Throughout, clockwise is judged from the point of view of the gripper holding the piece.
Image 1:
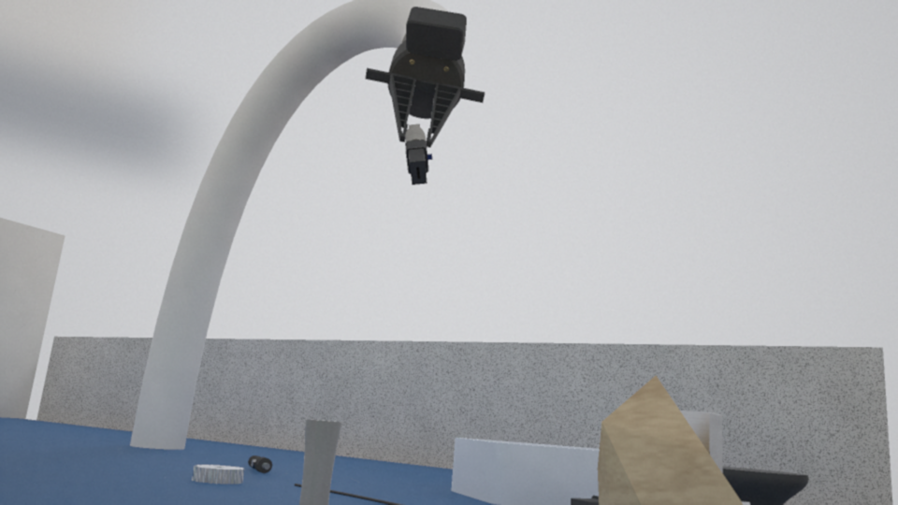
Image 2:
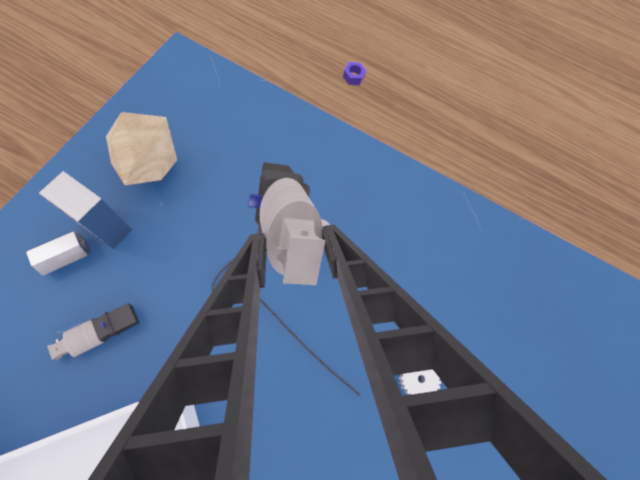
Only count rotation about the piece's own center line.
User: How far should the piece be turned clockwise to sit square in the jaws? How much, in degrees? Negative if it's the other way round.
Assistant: -16

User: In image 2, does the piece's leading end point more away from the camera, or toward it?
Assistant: away
